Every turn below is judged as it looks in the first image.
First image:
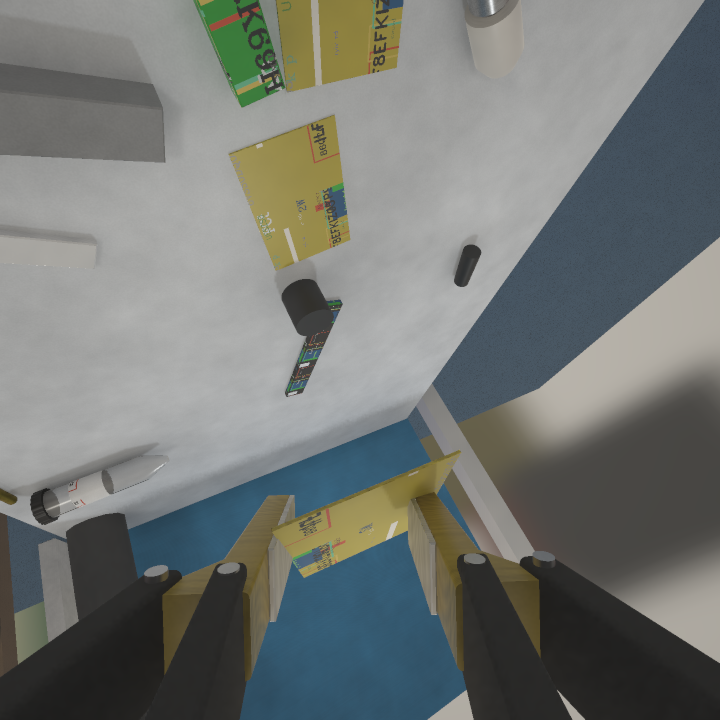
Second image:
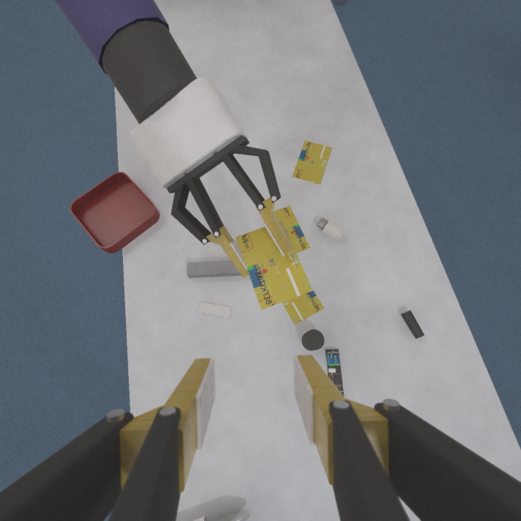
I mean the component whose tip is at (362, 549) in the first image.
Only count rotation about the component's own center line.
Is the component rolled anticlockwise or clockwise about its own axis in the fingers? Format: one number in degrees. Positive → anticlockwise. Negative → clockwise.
21
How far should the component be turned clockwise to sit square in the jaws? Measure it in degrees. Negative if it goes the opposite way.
21
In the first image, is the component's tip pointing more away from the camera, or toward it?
Away
